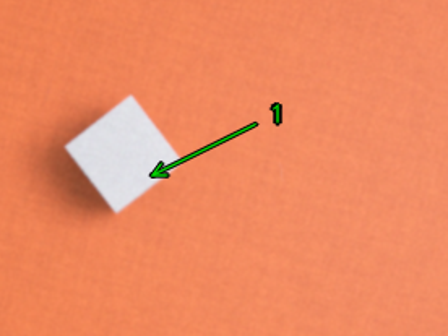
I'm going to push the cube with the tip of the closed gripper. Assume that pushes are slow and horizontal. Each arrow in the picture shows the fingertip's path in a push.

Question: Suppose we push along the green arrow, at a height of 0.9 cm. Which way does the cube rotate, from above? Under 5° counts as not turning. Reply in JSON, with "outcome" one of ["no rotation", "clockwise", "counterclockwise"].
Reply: {"outcome": "clockwise"}
